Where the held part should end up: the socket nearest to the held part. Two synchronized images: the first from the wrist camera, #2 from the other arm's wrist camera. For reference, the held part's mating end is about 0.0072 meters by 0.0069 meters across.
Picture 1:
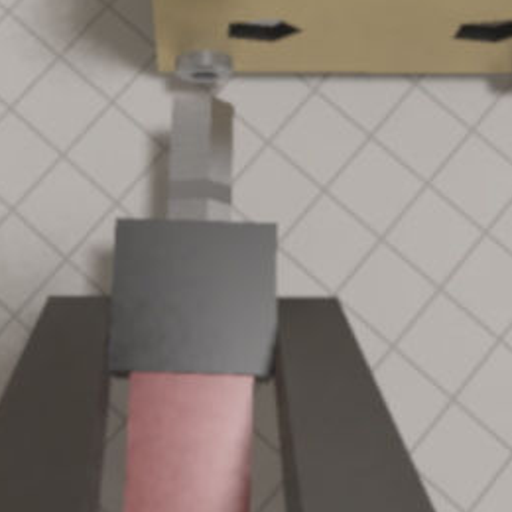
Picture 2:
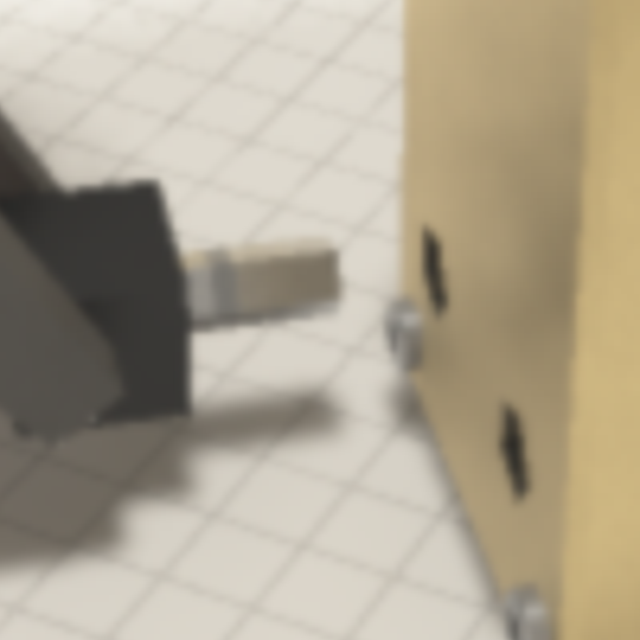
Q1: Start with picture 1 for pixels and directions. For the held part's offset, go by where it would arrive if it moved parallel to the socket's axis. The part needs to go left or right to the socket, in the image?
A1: Right
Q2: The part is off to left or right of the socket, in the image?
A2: Left
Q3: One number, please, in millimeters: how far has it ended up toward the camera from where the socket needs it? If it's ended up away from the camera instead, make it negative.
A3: -4 mm
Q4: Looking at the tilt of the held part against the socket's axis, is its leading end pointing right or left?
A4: Right
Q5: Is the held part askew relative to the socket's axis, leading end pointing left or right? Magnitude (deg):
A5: Right, 1.6°
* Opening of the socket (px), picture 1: (262, 30)
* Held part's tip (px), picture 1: (200, 102)
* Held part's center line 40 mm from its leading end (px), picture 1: (188, 483)
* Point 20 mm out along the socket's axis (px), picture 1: (264, 211)
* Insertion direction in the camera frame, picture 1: [0.00, -0.95, 0.32]
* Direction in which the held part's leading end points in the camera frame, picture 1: [0.03, -0.95, 0.32]
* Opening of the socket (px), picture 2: (434, 272)
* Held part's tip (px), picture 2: (335, 274)
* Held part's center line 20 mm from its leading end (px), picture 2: (111, 302)
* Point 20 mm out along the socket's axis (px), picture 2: (208, 305)
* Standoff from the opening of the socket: 7 mm
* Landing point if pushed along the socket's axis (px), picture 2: (414, 263)
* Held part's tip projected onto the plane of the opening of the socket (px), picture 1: (200, 40)
